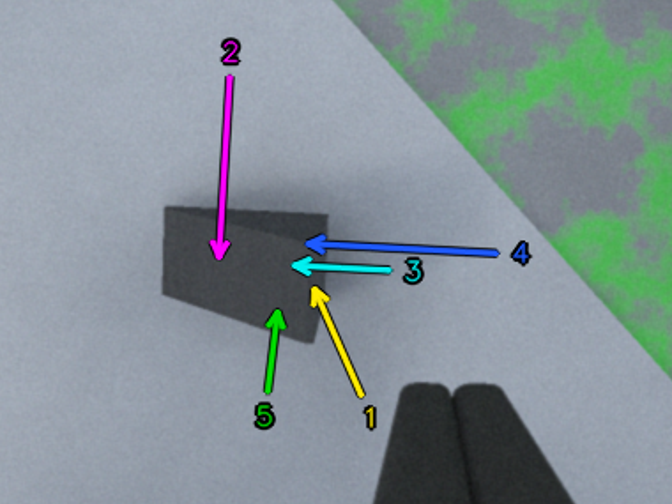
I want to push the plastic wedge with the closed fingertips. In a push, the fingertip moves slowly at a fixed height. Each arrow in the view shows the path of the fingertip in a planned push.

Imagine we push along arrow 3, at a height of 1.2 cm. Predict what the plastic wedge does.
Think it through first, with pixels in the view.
The push goes from (389, 270) to (295, 265).
In the view, it goes mostly left.
The center of mass is at (262, 265).
The push's line passes through the center of mass.
Pushing left, through the center of mass, slides it with almost no turn.
Answer: It slides along with almost no turn.
